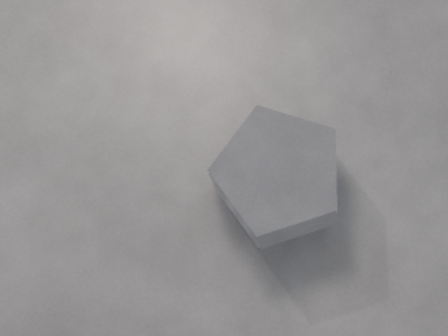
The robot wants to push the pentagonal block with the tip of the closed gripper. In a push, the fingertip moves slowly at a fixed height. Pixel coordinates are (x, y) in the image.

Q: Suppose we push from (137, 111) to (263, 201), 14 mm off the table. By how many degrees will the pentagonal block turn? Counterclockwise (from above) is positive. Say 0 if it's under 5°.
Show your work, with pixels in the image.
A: In the image, it goes mostly right.
The center of mass is at (279, 178).
The push's line passes below the center of mass.
Pushing right, below the center of mass, turns it counterclockwise.
Answer: 30
